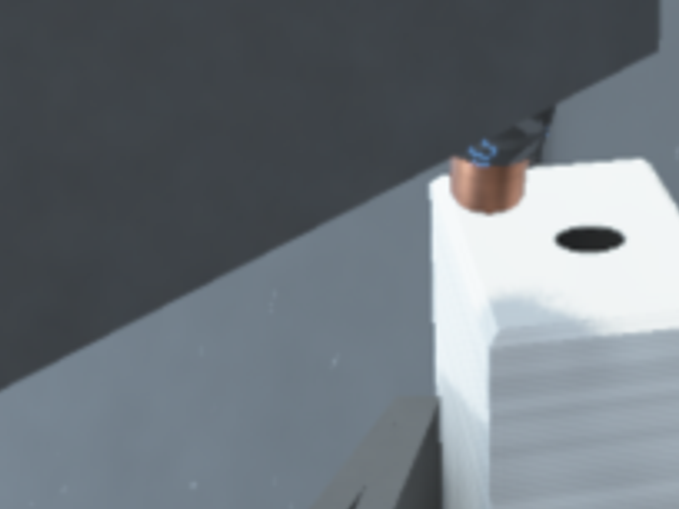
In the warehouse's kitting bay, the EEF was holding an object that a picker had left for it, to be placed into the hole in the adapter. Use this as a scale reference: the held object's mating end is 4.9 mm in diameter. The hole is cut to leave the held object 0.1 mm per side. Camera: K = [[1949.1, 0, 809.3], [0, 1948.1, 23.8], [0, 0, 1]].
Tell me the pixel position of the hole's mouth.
(590, 239)
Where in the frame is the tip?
(487, 192)
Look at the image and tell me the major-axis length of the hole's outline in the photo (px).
70
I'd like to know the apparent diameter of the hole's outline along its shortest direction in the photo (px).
28
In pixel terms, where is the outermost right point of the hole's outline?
(625, 238)
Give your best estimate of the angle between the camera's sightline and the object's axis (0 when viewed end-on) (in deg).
52
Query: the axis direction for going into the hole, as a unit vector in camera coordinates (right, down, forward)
[-0.03, 0.95, 0.30]
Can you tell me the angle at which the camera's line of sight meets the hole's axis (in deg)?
66
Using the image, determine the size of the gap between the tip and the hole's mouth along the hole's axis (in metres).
0.0094
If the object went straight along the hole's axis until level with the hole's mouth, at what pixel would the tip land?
(489, 324)
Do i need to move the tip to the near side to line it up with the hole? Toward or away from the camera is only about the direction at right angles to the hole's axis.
no
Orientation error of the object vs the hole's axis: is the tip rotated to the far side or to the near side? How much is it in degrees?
16 degrees to the far side
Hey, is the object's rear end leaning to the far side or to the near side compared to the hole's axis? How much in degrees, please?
16 degrees to the near side
